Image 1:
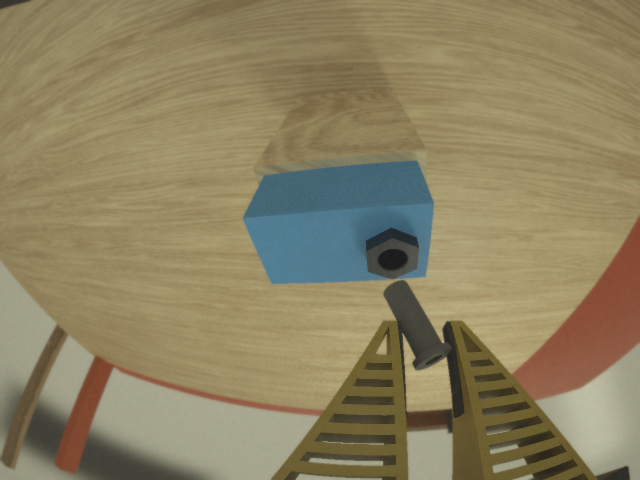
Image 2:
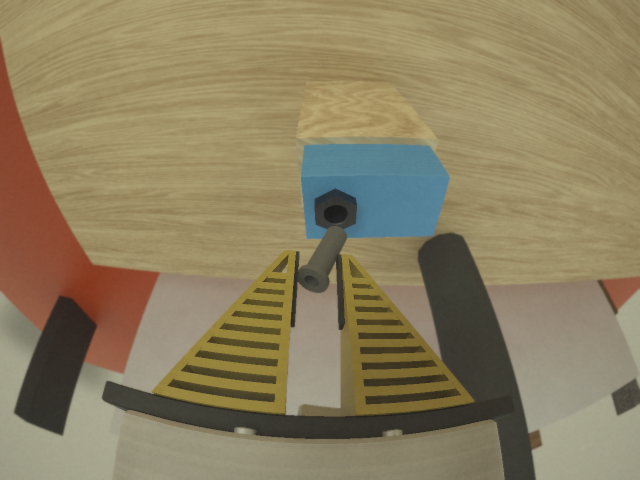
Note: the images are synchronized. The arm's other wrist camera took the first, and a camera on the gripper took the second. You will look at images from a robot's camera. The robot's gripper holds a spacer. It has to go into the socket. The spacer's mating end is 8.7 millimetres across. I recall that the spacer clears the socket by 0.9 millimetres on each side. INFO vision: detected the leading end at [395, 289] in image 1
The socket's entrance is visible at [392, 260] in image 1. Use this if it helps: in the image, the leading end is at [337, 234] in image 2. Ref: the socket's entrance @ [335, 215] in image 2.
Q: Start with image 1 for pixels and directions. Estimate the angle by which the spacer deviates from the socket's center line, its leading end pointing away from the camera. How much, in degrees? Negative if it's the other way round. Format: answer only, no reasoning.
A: -6
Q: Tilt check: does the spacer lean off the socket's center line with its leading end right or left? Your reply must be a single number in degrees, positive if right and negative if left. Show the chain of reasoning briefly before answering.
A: Leading end at [395, 289]
20 mm back along its center line: [424, 341]
If it were straight, that would be at [399, 345]
The difference has a component of 25.0 px right
At about 3.51 px/mm, that's 25.0 / 3.51 = 7.1 mm
Its rear end leans asin(7.1 / 20) = 21° that way, so its leading end points left
Answer: -21
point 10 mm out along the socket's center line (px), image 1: [394, 282]
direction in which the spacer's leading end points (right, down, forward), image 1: [-0.28, -0.66, 0.70]
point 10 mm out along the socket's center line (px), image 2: [336, 230]
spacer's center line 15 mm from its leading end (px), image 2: [323, 259]
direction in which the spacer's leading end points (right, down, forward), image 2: [0.37, -0.61, 0.70]
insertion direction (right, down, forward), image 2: [0.00, -0.71, 0.71]
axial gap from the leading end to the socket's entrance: 12.6 mm
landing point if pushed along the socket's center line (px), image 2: [335, 214]
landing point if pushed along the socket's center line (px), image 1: [392, 260]
